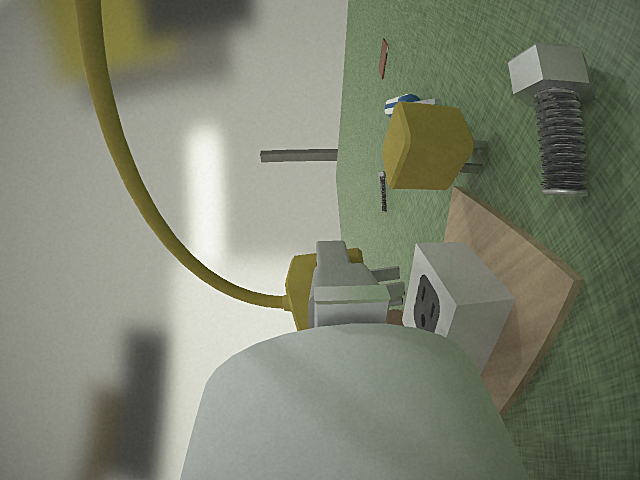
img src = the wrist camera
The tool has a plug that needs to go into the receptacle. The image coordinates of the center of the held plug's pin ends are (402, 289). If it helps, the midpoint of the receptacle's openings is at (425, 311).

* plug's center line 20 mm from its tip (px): (357, 295)
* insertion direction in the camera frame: [1.00, -0.02, 0.03]
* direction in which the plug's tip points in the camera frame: [0.98, -0.13, -0.12]
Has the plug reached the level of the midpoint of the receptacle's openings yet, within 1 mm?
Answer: no
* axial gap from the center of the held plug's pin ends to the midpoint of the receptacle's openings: 12 mm
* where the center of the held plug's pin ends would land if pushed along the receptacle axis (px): (426, 288)
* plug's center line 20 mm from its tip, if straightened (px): (358, 291)
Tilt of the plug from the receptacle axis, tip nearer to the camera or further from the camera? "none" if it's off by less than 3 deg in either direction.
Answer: nearer
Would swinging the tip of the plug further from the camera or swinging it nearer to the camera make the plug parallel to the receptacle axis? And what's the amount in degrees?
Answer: 10 deg further
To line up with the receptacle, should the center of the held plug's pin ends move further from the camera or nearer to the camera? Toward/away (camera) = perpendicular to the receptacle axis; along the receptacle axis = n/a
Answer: further
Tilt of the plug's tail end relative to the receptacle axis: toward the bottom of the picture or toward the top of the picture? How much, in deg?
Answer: 5 deg down
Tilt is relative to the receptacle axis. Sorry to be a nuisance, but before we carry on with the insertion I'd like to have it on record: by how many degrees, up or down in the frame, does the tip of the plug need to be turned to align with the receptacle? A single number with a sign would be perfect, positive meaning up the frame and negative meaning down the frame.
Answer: -5°
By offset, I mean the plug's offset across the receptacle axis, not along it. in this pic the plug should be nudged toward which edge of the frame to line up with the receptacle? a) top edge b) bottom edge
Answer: b
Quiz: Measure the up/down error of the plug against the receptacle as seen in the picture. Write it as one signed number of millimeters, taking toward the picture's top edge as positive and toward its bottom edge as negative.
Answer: +11 mm
